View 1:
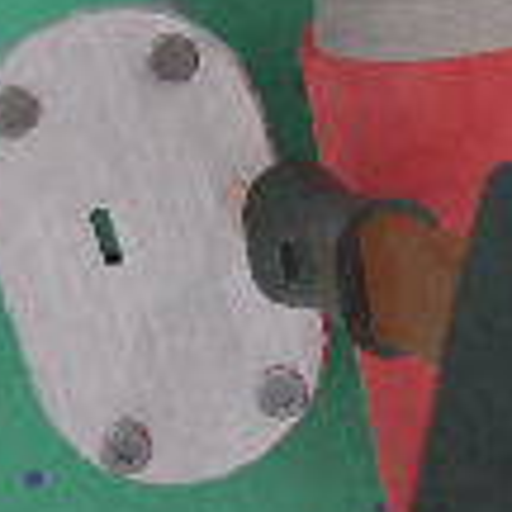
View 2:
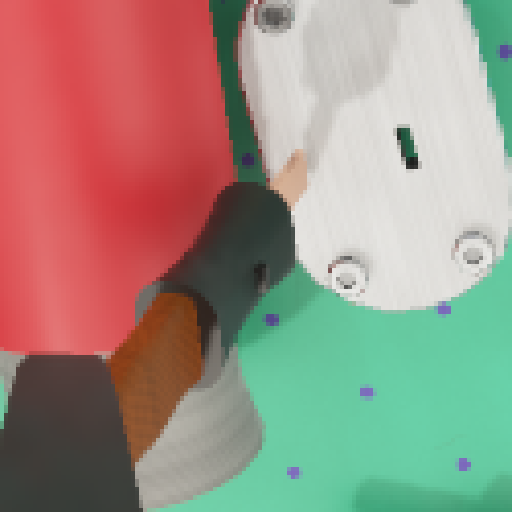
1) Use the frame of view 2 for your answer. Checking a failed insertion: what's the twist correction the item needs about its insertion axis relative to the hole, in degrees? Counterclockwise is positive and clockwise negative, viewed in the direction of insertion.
11°

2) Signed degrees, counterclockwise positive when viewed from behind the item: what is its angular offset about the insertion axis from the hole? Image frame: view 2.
-11

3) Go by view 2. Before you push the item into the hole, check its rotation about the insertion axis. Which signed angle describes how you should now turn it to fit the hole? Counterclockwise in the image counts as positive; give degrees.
+11°

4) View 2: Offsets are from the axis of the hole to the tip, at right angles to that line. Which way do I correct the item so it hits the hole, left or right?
right

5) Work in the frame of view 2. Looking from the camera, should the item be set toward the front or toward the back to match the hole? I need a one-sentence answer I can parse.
It should be set toward the front.

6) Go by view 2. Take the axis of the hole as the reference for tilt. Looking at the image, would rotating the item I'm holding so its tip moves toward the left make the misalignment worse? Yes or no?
No

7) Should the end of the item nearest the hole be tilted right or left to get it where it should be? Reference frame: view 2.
left

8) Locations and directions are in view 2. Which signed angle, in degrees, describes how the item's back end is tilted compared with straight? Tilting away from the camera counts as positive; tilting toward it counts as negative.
+8°

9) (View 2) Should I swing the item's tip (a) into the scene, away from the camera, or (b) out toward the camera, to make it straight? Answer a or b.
a

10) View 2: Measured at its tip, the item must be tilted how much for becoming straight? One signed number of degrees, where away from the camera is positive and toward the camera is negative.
+8°
